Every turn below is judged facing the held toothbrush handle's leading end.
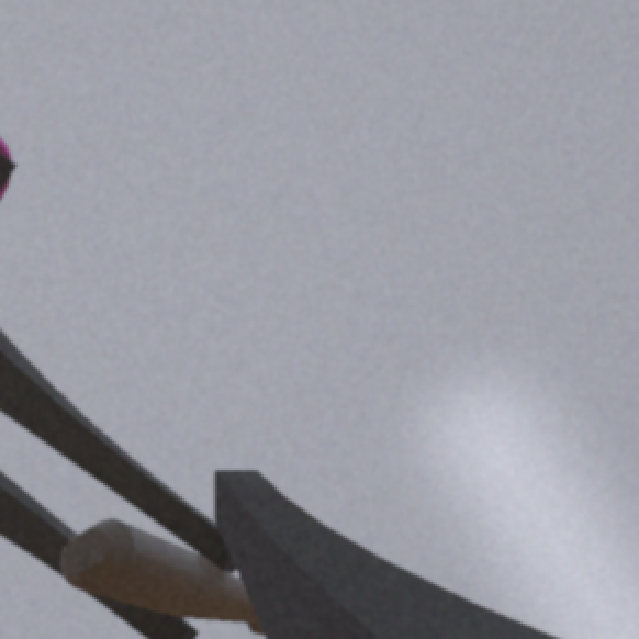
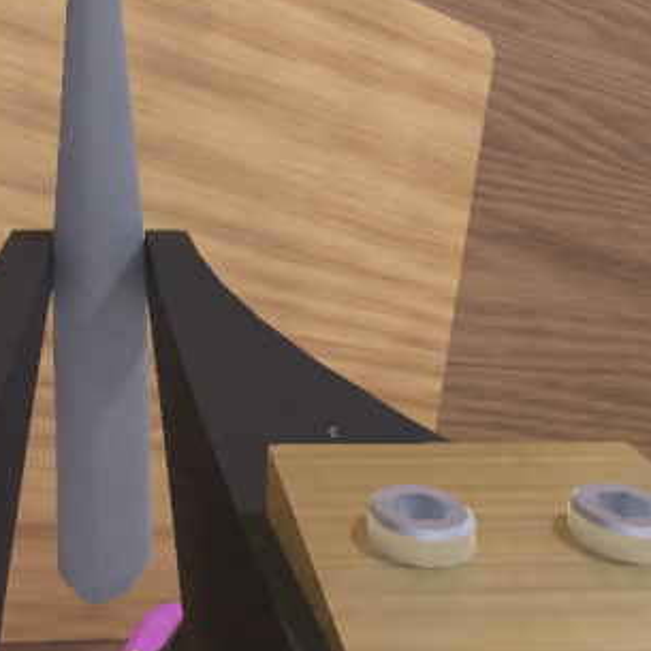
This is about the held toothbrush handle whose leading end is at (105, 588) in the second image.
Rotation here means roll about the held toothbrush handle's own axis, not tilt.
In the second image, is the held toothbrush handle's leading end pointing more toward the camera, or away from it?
away
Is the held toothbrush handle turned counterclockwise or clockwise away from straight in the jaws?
clockwise
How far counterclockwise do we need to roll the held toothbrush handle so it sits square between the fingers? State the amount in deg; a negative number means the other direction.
30
